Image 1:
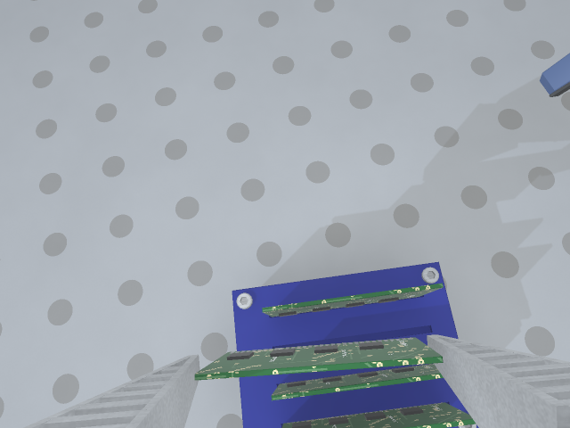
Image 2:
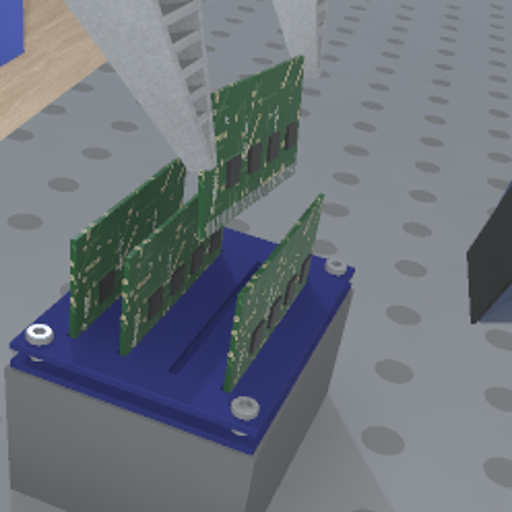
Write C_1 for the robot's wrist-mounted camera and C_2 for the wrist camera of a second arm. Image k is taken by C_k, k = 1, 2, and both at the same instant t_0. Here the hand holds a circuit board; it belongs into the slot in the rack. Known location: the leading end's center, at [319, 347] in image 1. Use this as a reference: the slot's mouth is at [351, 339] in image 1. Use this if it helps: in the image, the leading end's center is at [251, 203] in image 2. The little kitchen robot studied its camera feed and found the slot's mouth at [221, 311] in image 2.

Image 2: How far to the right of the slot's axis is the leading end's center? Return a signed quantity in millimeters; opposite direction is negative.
+3.7

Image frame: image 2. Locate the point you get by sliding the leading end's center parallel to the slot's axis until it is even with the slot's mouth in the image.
[238, 289]

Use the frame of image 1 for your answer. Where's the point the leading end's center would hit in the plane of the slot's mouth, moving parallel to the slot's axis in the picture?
[318, 345]

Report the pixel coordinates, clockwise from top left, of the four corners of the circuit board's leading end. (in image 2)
[199, 238], [288, 173], [293, 174], [205, 240]

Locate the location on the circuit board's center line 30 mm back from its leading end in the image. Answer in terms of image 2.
[257, 91]

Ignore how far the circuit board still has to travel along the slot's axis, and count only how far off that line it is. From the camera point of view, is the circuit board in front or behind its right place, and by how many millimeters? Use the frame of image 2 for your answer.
Behind, 13.8 mm

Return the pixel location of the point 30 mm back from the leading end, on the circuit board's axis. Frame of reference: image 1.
[314, 365]

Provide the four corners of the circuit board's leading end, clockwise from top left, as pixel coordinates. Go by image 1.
[231, 351], [411, 337], [412, 342], [231, 356]

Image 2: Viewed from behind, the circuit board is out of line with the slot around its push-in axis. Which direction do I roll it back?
Counterclockwise

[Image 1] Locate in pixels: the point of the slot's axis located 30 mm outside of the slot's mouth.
[360, 340]

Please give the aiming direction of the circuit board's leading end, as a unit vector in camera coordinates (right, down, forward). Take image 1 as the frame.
[0.13, 0.17, 0.98]

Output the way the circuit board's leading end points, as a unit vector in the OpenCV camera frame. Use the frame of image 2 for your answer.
[-0.05, 0.85, 0.53]

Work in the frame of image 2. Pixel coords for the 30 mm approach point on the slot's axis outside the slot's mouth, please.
[235, 217]

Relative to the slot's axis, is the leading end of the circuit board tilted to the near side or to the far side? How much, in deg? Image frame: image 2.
Near side, 7 deg

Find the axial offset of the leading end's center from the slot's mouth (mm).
28.2 mm

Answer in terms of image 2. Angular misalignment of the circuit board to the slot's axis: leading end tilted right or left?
Right

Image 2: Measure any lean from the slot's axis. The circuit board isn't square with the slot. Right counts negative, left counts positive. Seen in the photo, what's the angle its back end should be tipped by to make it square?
-6°

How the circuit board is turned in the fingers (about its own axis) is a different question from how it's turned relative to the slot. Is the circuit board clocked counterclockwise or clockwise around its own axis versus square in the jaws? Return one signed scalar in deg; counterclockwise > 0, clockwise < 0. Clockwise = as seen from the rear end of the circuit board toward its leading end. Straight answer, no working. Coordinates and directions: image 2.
+1

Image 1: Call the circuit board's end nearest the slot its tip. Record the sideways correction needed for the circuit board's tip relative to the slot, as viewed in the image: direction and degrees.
Left, 4°

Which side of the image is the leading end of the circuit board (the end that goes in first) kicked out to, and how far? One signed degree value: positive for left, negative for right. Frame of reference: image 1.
-4°
